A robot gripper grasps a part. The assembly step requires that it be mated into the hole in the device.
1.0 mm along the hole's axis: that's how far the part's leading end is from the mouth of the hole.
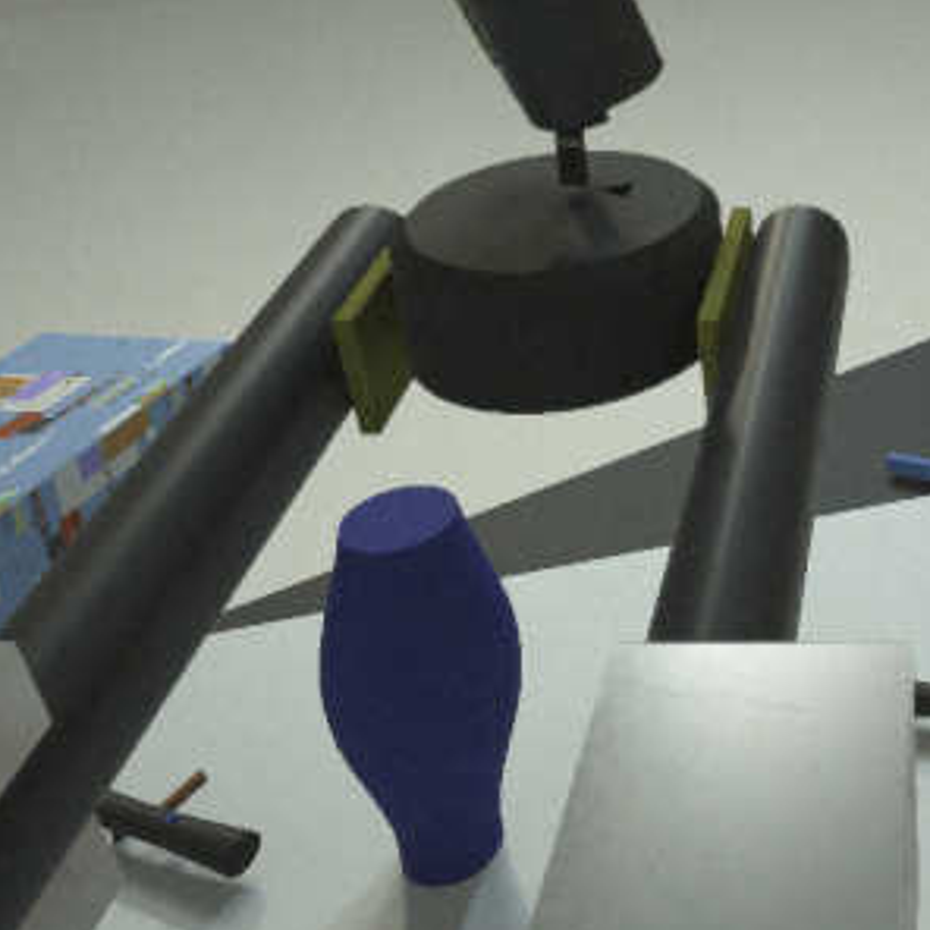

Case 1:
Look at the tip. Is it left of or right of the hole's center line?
left

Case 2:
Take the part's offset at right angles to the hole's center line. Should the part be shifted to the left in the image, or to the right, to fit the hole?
It should be shifted to the right.

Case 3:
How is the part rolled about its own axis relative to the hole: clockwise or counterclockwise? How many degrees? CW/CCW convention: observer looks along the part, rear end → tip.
Can't tell exactly from this view: somewhere between 0° and 43° counterclockwise. A closer look or another angle would help.
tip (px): (579, 183)
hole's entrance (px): (619, 189)
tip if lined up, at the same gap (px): (618, 182)
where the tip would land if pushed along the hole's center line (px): (580, 190)
